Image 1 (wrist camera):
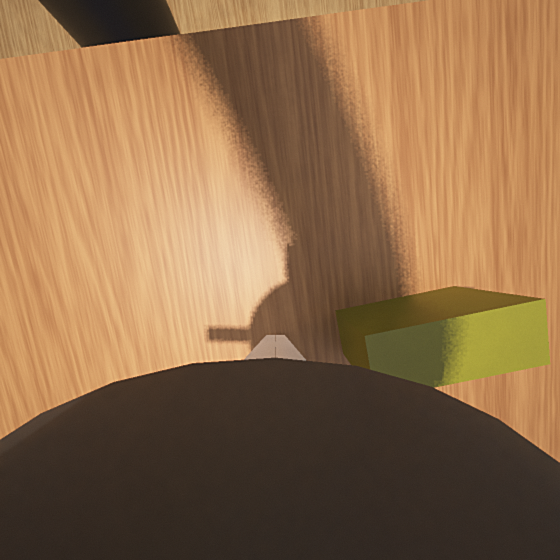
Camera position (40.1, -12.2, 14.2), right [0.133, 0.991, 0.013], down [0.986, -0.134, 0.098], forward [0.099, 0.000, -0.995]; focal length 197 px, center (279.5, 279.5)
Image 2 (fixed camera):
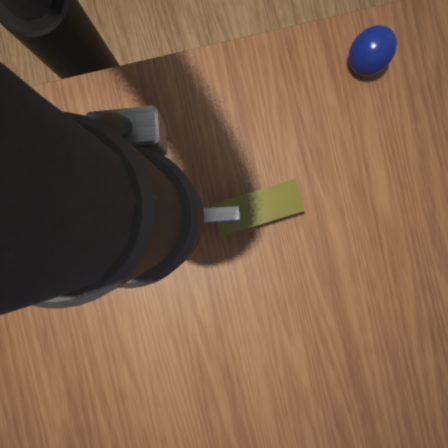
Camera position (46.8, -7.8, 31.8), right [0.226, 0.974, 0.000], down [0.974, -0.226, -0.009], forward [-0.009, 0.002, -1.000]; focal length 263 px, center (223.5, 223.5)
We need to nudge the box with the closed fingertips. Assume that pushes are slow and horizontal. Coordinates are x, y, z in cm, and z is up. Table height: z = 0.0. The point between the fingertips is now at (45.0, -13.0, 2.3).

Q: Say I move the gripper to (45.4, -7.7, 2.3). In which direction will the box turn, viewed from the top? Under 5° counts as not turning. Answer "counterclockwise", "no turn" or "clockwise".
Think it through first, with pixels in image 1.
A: The push goes from (275, 340) to (361, 335).
In image 1, it goes mostly right.
The center of mass is at (422, 332).
The push's line passes through the center of mass.
Pushing right, through the center of mass, slides it with almost no turn.
Answer: no turn
